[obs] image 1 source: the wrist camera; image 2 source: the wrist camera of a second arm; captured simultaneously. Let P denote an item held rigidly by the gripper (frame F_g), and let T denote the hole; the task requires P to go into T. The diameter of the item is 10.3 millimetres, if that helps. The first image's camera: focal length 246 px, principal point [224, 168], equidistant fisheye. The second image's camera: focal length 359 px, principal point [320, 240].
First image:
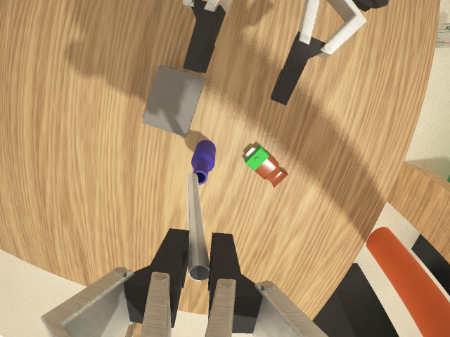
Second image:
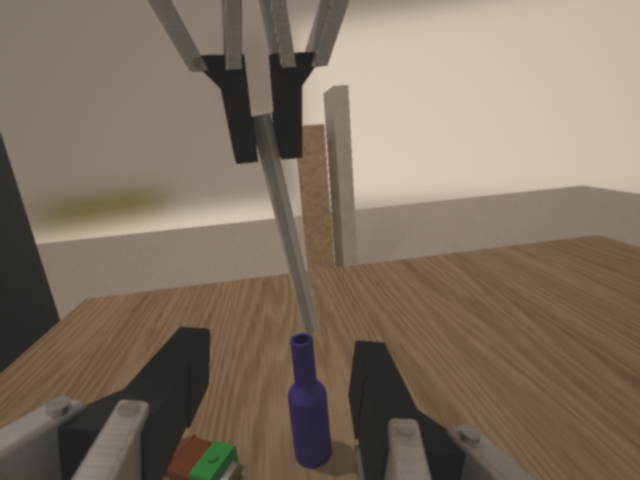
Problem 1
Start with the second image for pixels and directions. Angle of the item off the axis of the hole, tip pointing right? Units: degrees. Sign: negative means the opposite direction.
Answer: 7

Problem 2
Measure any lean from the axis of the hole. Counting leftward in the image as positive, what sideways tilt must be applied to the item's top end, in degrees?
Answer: -7°

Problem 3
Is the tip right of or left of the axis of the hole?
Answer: right

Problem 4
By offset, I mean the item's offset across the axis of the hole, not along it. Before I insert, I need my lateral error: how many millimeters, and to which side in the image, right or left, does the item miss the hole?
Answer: 7 mm, right

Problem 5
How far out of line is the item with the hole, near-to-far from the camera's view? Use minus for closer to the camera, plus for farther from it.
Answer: -2 mm

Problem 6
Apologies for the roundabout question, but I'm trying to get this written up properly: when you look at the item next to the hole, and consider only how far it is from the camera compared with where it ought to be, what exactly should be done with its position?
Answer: Move it farther from the camera

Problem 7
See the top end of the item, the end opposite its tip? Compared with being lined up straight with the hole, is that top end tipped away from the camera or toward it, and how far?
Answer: Toward the camera, 6 degrees.
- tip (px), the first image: [192, 177]
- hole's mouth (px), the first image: [199, 177]
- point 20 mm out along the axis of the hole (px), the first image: [197, 186]
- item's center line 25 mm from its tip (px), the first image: [192, 187]
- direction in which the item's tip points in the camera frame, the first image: [-0.15, -0.31, 0.94]
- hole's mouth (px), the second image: [301, 339]
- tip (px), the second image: [310, 328]
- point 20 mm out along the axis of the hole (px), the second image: [298, 311]
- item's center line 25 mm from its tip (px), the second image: [302, 294]
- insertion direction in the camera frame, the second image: [0.08, 0.96, 0.28]
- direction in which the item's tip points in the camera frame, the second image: [0.18, 0.91, 0.38]
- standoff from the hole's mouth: 8 mm
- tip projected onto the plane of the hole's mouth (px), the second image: [311, 339]
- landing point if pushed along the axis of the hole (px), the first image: [193, 174]

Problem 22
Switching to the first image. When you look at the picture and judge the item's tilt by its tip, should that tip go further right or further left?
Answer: The tip should go further right.
